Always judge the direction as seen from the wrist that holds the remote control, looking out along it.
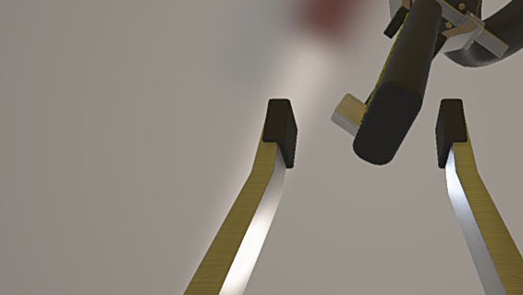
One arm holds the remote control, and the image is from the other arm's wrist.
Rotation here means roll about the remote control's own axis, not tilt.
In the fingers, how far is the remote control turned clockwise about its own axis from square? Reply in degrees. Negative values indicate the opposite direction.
8
